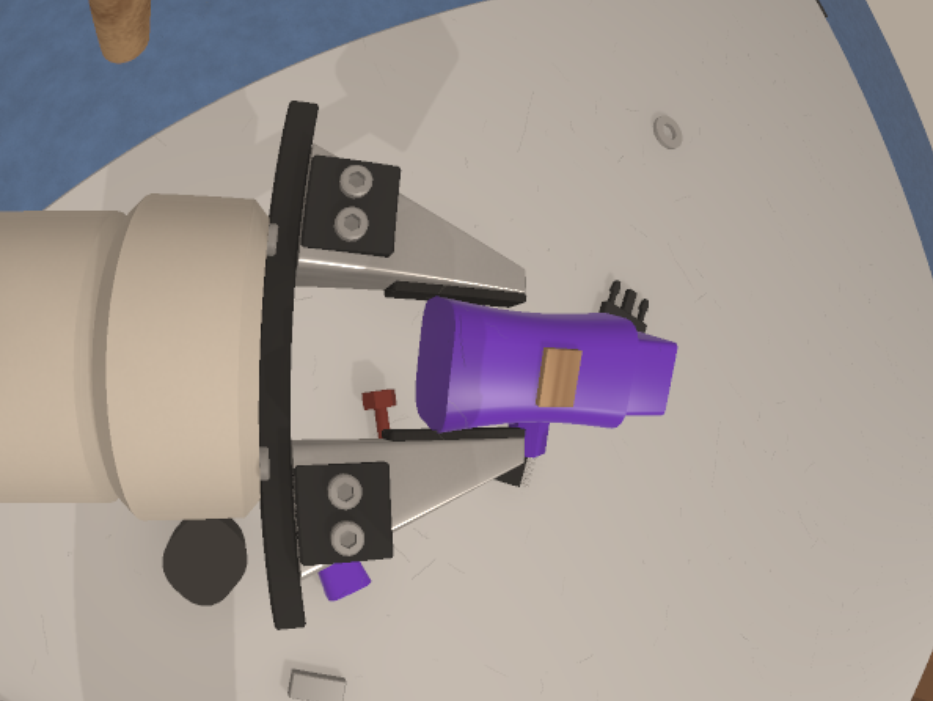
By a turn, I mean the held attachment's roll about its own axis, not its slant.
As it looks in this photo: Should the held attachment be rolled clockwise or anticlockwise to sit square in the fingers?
Anticlockwise
